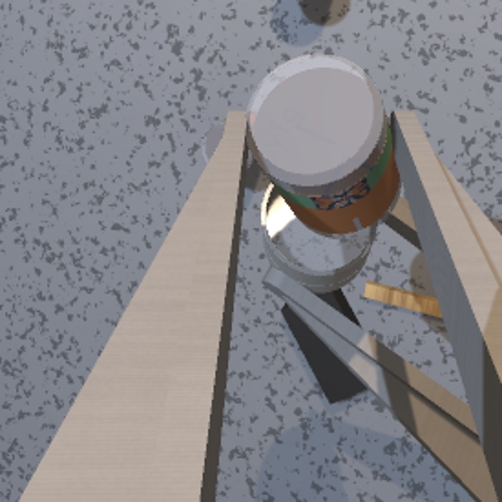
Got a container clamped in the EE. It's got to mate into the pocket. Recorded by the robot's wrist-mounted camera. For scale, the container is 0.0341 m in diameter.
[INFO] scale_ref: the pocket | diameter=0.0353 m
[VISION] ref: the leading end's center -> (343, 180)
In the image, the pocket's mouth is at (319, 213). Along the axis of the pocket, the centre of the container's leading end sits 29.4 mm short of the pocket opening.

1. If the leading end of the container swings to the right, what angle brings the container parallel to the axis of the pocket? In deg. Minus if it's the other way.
-13
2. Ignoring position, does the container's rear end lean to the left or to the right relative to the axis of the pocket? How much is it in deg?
13° left
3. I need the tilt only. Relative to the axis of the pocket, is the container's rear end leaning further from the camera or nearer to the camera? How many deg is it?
3° nearer
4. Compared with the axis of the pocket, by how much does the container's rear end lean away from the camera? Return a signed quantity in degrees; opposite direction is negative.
-3
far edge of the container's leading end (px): (350, 132)
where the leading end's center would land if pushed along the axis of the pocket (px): (337, 213)
